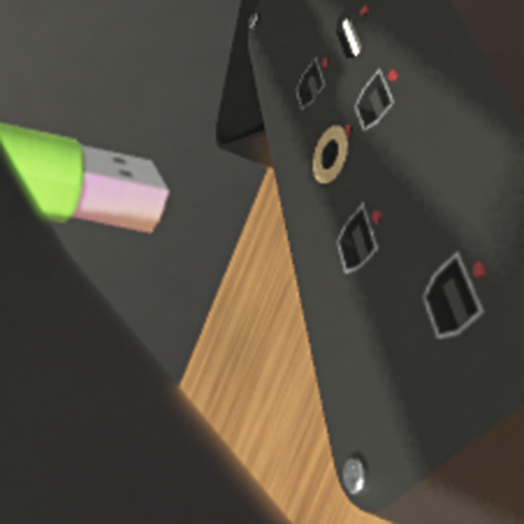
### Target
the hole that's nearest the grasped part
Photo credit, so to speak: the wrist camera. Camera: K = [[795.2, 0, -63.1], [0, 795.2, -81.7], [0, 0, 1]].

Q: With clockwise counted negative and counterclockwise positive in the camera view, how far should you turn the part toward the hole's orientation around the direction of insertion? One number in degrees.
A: -19°
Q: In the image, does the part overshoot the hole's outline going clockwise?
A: No.
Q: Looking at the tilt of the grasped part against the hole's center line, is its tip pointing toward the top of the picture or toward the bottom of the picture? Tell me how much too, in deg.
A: up, 9 degrees
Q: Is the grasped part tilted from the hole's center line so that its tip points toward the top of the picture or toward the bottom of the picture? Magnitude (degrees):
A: up, 9 degrees
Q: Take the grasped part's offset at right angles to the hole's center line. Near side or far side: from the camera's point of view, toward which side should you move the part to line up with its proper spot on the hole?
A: Far side
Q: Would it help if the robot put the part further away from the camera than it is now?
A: Yes
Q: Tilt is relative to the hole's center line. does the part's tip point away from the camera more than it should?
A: yes
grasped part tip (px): [153, 198]
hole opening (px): [449, 299]
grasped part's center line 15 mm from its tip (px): [51, 176]
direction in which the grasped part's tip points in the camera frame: [0.97, 0.23, 0.07]
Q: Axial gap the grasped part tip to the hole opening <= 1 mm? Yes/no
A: no
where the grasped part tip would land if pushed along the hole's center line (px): [457, 318]
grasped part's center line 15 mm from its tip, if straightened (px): [53, 159]
